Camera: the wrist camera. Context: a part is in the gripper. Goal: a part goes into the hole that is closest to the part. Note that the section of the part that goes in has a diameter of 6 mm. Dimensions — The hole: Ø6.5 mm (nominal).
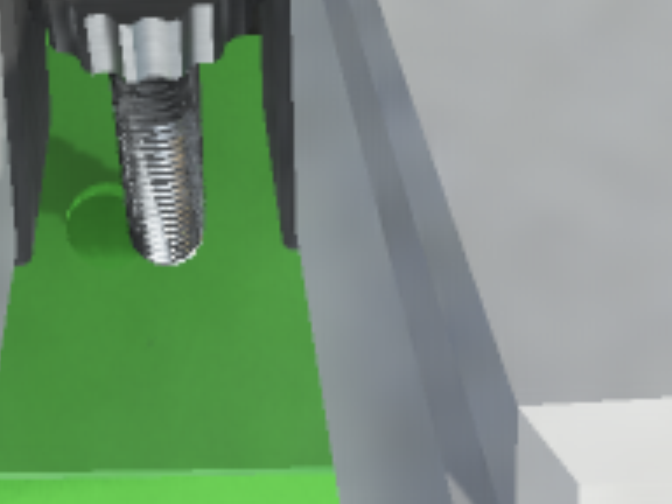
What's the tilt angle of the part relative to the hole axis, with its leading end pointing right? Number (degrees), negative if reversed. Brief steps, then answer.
Leading end at (167, 229)
30 mm back along its center line: (150, 18)
If it were straight, that would be at (236, 68)
The difference has a component of 98.8 px left
At about 16.51 px/mm, that's 98.8 / 16.51 = 6.0 mm
Its back end leans asin(6.0 / 30) = 12° that way, so its leading end points right
Final answer: 12

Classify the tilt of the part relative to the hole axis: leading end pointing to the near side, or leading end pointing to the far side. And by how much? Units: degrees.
2° to the near side

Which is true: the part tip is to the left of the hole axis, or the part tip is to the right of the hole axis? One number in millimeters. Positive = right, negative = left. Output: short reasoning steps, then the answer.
Leading end at (167, 229), hole at (107, 225)
Gap along the axis ≈ 2.3 mm
Pushed straight in, it lands at (163, 238)
Its miss has a component of 56.4 px right
Scale that way ≈ 12.82 px/mm
Offset = 56.4 / 12.82 = 4.4 mm
Final answer: 4.4

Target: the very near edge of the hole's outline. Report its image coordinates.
(91, 265)

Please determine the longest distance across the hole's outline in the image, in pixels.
86

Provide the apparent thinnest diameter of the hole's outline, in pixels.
81
